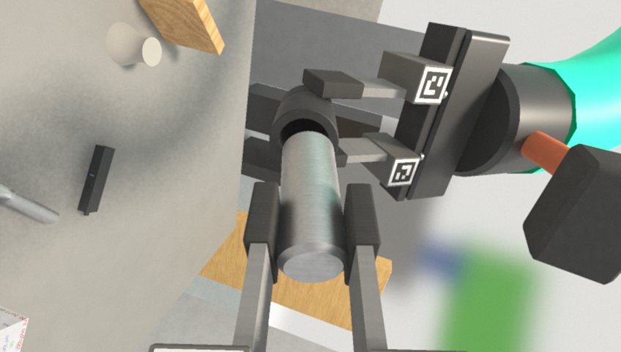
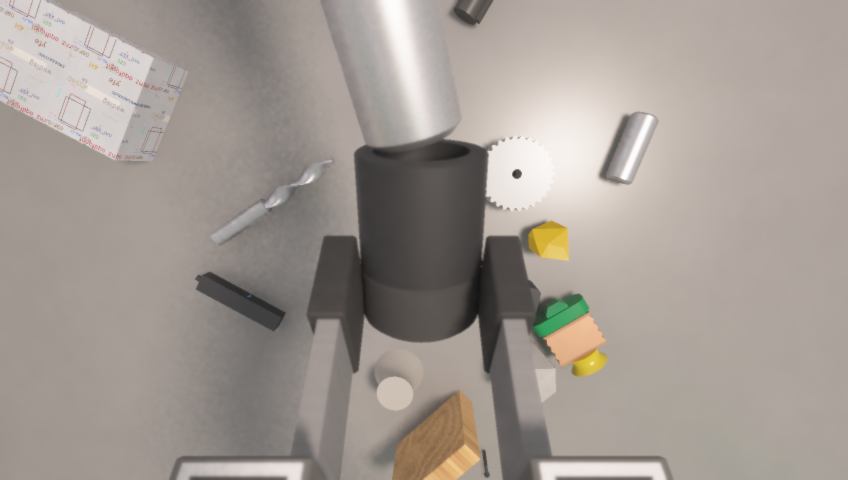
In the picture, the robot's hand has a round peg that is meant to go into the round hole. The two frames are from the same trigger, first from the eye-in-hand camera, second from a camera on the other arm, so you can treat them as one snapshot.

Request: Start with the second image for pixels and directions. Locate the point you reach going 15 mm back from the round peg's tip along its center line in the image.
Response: (394, 54)
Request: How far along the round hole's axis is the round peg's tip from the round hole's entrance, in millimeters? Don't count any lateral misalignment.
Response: 2.9 mm
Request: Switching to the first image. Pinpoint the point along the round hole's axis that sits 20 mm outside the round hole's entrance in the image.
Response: (301, 167)
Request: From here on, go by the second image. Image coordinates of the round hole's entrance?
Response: (421, 150)
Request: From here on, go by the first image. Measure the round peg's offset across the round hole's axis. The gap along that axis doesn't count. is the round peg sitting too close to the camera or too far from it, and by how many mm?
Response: too far from the camera, 1.3 mm
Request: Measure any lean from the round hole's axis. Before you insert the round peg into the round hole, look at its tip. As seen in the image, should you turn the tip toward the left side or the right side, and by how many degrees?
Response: The right side, 4 degrees
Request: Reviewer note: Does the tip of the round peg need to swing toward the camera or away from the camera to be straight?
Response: The tip needs to swing 14° away from the camera.
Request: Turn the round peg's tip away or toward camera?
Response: away
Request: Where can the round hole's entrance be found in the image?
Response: (303, 142)
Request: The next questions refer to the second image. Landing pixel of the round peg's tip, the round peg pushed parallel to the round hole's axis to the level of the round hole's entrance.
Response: (415, 152)
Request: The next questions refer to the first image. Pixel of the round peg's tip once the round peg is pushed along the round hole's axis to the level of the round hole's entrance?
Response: (308, 146)
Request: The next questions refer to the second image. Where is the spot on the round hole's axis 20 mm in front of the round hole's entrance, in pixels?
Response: (421, 38)
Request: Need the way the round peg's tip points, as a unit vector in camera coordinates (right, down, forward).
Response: [0.24, 0.85, 0.47]
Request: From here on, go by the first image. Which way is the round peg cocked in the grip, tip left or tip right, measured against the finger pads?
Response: left
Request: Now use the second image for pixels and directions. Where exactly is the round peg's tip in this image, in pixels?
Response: (415, 136)
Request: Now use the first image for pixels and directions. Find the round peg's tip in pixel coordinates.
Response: (308, 149)
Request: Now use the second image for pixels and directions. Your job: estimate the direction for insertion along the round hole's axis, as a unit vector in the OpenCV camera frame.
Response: [0.00, 0.91, 0.41]
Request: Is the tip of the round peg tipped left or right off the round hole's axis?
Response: right
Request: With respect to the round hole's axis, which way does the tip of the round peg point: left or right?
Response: right
